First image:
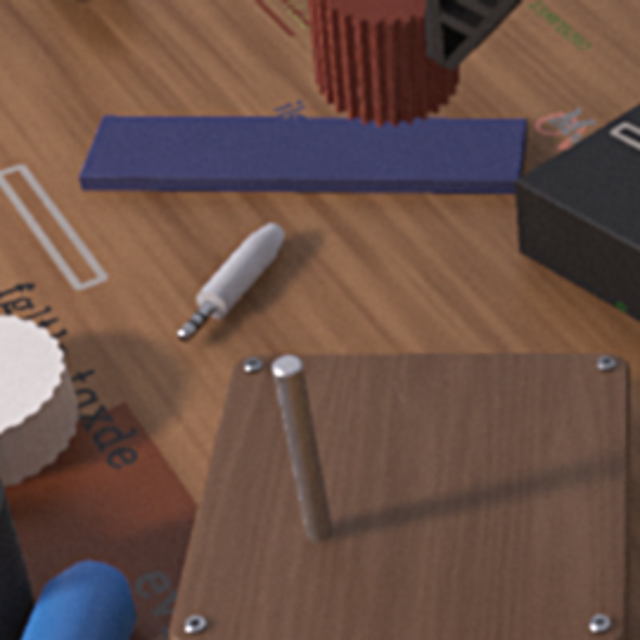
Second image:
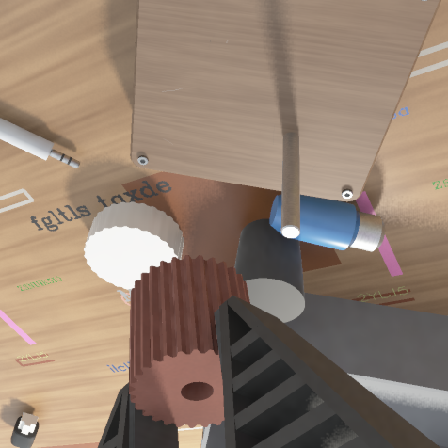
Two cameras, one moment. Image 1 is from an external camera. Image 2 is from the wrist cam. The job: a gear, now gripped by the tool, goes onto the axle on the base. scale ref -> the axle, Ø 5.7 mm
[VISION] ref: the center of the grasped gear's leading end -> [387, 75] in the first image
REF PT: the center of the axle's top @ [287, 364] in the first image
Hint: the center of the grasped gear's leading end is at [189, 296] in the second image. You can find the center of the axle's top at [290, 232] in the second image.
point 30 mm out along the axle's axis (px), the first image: [262, 235]
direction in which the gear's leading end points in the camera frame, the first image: [-0.07, 0.53, 0.85]
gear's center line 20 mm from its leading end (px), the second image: [195, 375]
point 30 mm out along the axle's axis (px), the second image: [290, 316]
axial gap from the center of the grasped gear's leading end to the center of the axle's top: 45 mm
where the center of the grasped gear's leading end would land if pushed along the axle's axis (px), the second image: [210, 164]
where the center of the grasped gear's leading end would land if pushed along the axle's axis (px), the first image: [411, 275]

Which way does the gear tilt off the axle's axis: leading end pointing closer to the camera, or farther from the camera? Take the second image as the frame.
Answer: farther

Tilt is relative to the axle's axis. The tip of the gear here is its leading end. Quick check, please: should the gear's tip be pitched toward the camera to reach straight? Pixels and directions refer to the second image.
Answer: Yes

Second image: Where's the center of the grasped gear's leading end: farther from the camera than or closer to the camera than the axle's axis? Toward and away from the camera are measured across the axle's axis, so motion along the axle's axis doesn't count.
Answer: closer

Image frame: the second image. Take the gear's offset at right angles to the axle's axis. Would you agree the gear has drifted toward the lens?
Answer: Yes

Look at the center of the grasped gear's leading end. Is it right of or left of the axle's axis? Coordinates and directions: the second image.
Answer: left

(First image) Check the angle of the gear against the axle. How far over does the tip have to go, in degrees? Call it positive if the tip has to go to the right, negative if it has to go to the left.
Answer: +3°

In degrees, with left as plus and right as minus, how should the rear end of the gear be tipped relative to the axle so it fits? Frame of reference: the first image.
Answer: +3°
